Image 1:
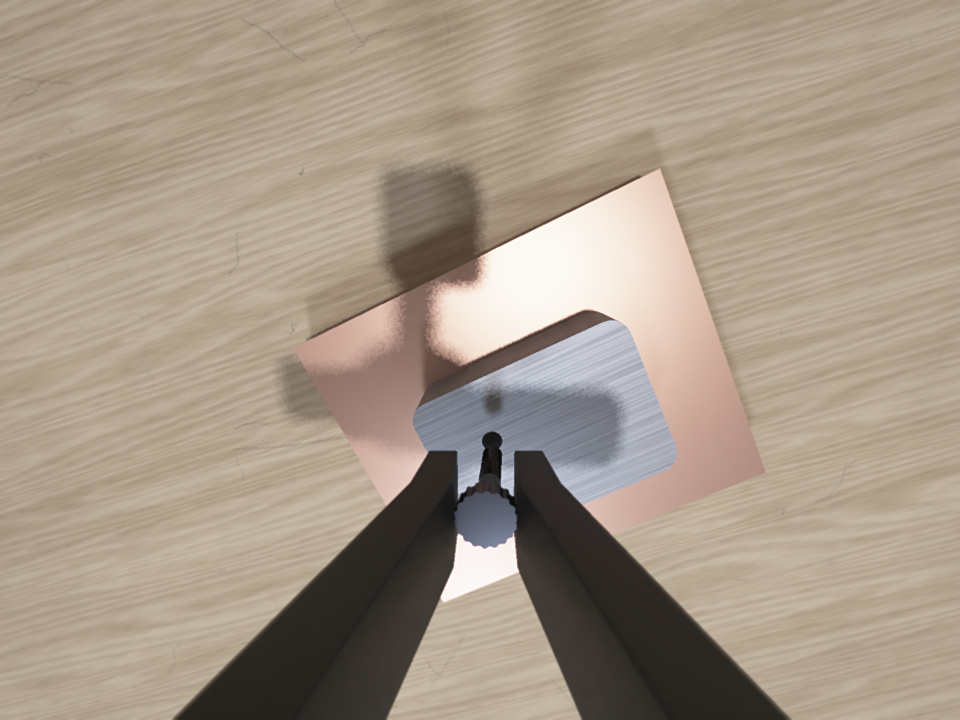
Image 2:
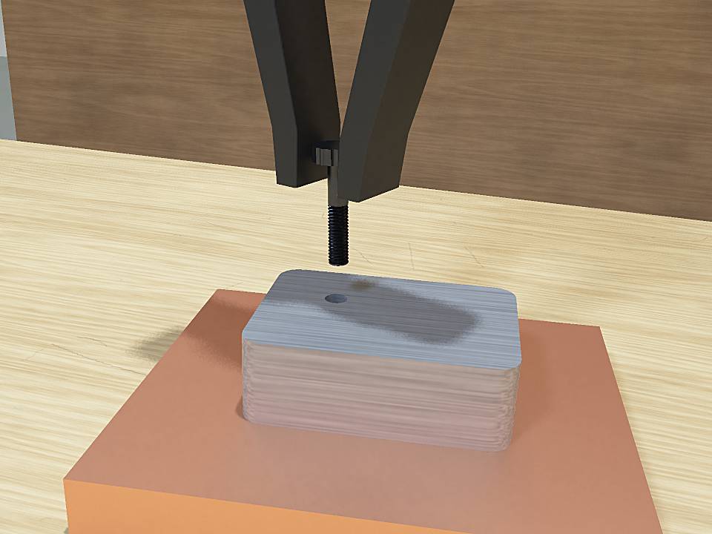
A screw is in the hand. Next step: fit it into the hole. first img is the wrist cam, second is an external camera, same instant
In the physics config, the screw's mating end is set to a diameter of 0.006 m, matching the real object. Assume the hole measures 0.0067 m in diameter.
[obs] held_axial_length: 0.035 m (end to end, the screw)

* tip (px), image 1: [492, 454]
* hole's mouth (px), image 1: [492, 441]
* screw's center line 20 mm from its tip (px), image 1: [489, 488]
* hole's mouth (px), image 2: [336, 298]
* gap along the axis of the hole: 11 mm
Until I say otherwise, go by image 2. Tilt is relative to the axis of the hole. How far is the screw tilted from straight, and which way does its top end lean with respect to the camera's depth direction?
2 degrees, top end away from the camera
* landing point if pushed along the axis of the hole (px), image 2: [337, 298]
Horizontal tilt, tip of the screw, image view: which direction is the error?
Right
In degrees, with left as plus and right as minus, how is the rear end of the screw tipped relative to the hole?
+2°
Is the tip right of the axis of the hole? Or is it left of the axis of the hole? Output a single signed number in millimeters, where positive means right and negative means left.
0
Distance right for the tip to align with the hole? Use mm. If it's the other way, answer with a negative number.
0
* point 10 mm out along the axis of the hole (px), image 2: [337, 267]
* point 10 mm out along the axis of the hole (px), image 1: [492, 454]
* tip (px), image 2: [338, 263]
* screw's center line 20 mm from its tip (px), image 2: [338, 195]
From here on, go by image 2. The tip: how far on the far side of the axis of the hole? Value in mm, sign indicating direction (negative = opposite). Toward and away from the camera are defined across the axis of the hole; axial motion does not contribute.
0
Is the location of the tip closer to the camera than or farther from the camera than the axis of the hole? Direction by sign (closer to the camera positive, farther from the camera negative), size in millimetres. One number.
0
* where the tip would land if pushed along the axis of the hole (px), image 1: [492, 439]
